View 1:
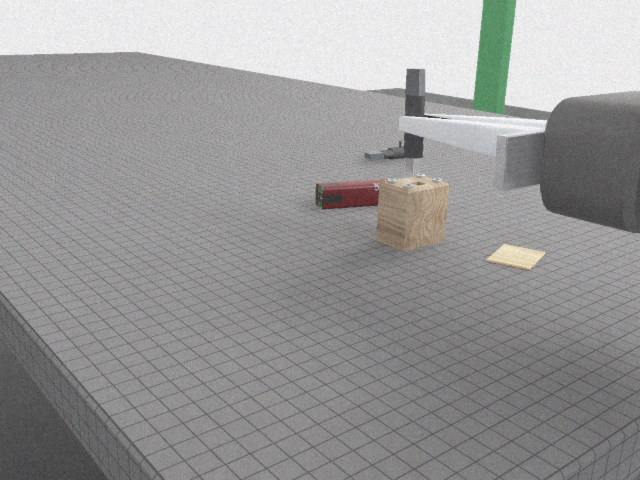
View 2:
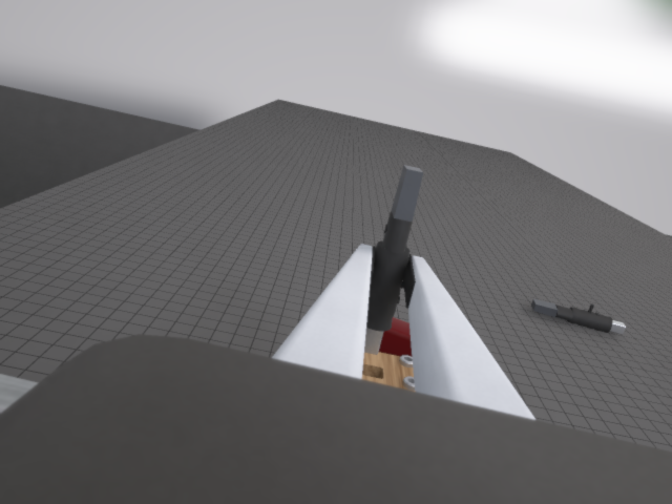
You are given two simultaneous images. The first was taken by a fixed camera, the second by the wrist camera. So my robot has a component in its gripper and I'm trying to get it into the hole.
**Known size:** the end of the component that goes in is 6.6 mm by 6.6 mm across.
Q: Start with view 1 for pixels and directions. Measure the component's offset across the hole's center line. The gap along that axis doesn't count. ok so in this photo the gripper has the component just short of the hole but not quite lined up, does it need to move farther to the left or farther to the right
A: farther to the right
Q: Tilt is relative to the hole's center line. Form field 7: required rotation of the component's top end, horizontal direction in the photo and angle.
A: Right, 2°
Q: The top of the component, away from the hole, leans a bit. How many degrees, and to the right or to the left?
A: 2° to the left
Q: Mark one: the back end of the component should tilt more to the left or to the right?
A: right
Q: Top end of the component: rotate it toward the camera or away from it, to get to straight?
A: Toward
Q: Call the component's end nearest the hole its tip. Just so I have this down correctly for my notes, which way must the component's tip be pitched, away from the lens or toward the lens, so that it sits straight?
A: Away
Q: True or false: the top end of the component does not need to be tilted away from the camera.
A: True
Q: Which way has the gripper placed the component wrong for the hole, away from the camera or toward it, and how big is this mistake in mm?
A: Toward the camera, 0.9 mm.
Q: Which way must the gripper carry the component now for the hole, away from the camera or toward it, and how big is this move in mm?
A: Away from the camera, 0.9 mm.
